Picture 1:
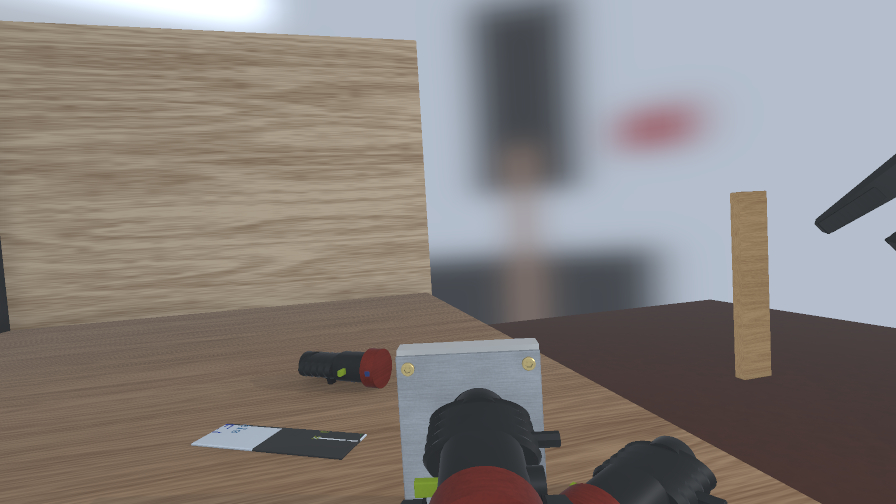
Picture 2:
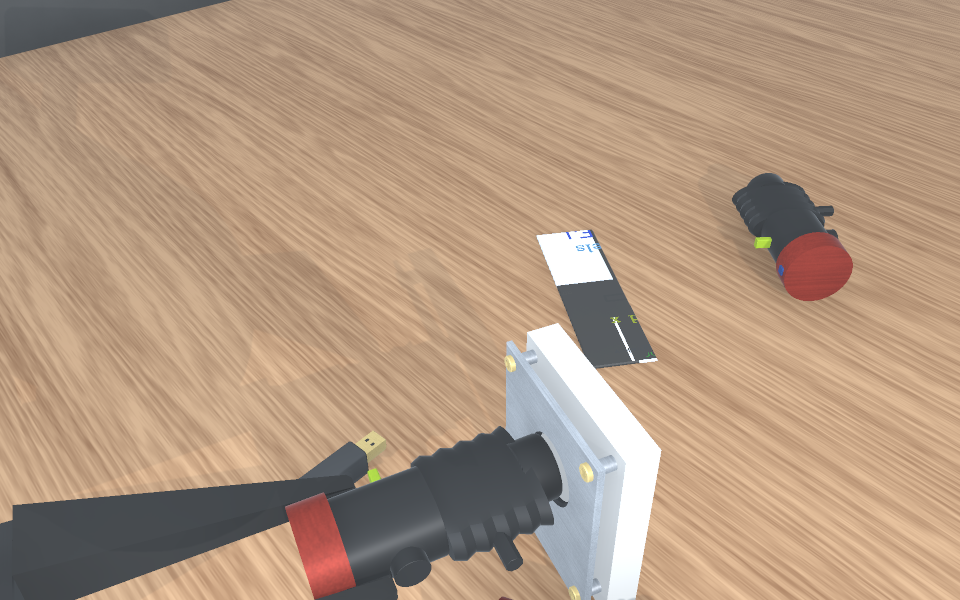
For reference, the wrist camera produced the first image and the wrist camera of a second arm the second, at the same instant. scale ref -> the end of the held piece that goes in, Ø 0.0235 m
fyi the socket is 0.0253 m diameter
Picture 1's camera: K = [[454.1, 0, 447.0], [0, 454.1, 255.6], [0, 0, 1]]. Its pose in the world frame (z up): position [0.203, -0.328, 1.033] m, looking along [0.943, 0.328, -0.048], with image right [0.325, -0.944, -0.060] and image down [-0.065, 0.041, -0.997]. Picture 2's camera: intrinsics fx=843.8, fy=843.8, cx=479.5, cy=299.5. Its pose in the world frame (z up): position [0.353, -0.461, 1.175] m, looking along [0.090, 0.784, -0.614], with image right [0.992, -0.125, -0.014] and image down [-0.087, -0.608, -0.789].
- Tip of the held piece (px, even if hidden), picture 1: [478, 411]
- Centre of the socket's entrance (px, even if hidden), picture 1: [478, 417]
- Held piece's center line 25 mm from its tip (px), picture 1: [480, 439]
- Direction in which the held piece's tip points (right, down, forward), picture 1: [0.04, -0.10, 0.99]
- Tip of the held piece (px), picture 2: [547, 464]
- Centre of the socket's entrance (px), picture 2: [550, 469]
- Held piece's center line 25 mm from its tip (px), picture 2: [480, 490]
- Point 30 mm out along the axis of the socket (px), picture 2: [470, 497]
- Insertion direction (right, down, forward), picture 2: [0.92, -0.26, 0.31]
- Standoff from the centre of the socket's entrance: 1.3 mm
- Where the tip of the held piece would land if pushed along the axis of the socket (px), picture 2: [550, 463]
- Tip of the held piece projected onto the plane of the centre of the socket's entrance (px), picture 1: [478, 410]
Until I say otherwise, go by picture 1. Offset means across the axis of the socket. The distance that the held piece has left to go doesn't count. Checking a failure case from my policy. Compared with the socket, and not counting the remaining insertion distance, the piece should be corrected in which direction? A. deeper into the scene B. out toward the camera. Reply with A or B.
A
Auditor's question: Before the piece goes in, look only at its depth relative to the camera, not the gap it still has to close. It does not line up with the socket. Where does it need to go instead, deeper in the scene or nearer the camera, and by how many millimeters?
Deeper in the scene, 3.2 mm
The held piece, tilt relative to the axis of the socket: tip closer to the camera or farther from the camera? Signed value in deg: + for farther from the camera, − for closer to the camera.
-3
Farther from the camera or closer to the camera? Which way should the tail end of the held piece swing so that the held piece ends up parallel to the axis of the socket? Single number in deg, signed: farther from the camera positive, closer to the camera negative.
-3
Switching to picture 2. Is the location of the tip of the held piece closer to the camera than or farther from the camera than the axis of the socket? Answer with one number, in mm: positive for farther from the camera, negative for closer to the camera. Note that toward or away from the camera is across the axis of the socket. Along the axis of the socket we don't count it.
-2.6
